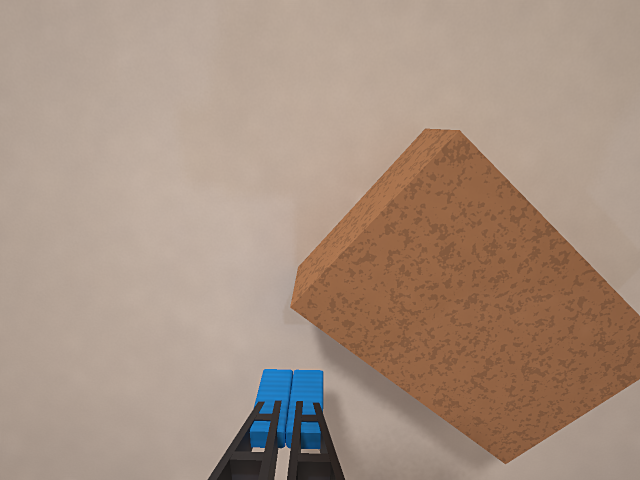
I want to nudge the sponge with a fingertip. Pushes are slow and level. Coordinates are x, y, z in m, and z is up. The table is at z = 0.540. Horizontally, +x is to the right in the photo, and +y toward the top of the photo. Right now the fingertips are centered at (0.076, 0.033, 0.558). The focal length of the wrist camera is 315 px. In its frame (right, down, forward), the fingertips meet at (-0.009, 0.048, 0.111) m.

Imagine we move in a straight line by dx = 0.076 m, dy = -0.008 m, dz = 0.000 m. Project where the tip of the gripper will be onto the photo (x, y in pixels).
(505, 397)

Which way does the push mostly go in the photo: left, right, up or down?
right

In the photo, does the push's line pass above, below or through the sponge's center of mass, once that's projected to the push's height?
Below it

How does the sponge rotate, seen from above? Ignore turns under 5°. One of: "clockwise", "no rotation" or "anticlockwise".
anticlockwise
